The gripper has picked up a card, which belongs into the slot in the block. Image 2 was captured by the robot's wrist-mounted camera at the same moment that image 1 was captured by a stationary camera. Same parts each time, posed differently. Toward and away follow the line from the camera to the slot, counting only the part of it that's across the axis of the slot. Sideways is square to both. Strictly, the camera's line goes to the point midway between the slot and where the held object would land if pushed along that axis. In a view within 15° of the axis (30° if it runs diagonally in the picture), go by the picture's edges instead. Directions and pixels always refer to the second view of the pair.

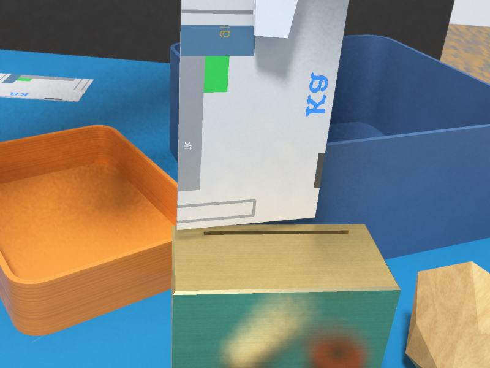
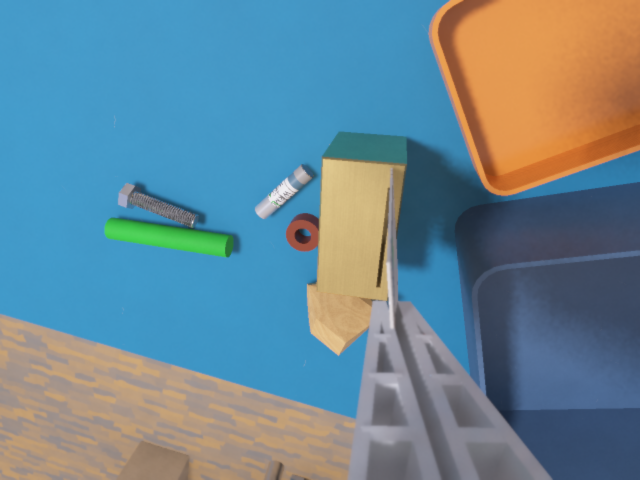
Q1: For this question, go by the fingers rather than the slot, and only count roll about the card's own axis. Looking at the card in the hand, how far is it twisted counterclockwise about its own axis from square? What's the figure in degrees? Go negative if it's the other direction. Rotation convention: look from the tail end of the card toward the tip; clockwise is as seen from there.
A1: 9
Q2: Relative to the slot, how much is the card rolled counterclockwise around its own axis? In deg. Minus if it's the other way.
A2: 9
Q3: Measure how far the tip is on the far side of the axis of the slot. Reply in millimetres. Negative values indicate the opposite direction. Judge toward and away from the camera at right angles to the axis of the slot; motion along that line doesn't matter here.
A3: -10.7
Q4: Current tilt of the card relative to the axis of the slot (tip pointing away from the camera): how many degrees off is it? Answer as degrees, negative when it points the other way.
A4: 0
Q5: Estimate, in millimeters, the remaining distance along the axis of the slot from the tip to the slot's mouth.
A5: 1.7 mm

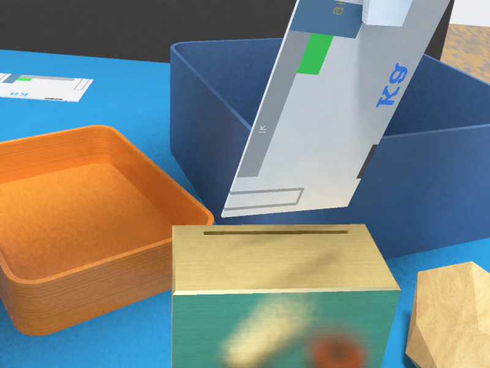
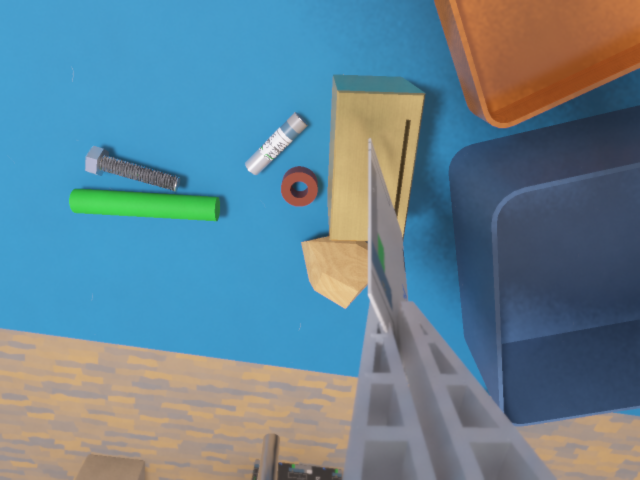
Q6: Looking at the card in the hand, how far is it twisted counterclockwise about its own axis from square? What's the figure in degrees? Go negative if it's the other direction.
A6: 23
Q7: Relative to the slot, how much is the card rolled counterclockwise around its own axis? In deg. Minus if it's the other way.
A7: 23
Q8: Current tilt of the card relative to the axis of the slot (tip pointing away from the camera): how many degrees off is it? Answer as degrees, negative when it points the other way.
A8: -8
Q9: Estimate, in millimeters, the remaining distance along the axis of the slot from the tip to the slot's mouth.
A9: 15.0 mm

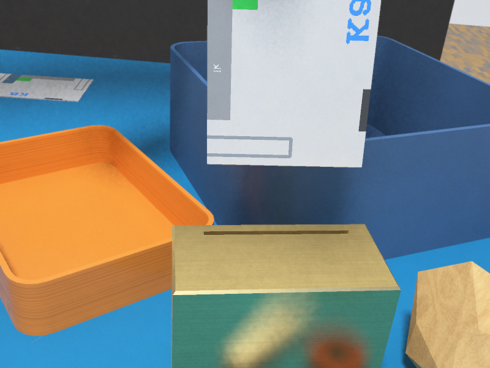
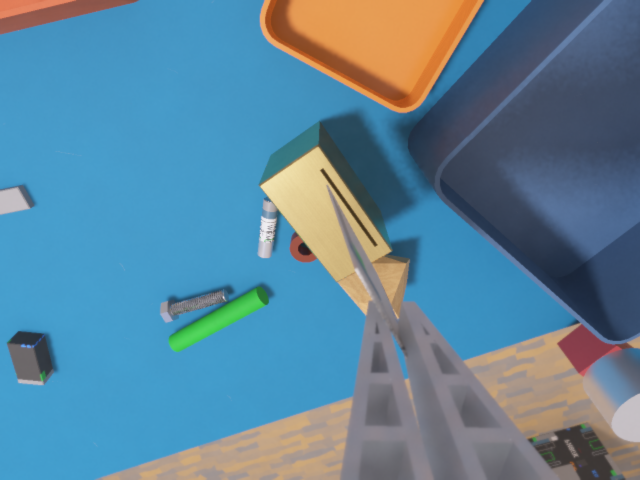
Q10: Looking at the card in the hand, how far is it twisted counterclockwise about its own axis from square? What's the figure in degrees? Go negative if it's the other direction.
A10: 30
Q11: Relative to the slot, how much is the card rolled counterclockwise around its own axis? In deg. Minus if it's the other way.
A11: -6
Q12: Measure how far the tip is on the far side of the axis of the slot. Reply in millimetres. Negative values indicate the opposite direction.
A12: -0.5
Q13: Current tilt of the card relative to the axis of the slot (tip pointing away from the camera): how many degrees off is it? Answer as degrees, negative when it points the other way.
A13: 4
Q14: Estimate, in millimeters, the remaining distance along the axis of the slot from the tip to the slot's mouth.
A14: 28.1 mm

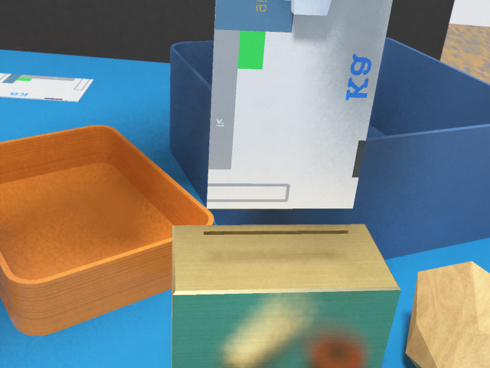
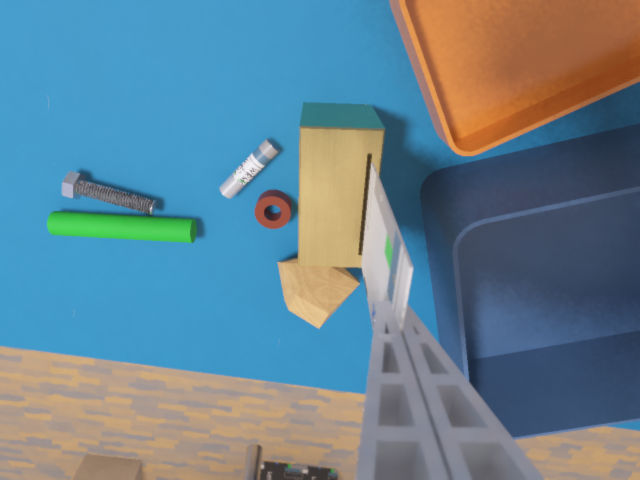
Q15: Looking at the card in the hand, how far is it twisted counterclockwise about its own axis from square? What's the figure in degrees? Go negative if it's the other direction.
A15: 0
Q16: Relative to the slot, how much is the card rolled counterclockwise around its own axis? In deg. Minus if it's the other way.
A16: 0
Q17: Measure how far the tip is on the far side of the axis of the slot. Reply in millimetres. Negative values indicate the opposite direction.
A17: 0.0
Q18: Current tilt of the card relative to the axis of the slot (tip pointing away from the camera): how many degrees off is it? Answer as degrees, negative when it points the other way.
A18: 0
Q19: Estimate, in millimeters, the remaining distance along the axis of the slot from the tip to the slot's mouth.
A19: 10.6 mm
